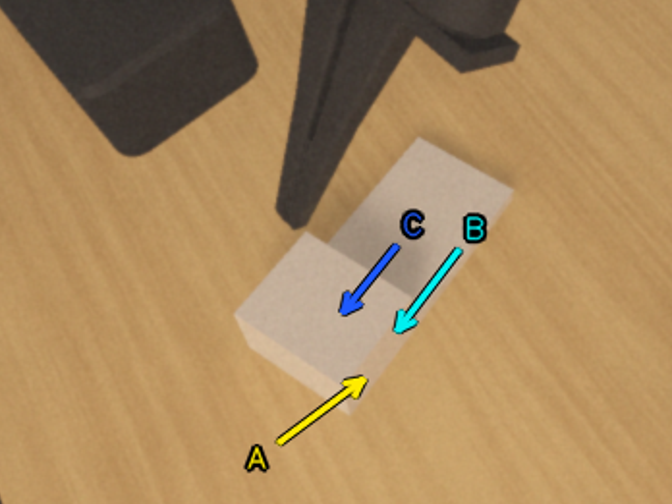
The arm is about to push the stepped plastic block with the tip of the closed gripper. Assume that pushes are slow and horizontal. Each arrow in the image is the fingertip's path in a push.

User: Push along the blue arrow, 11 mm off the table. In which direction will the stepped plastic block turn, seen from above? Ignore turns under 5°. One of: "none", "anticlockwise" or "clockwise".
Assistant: none
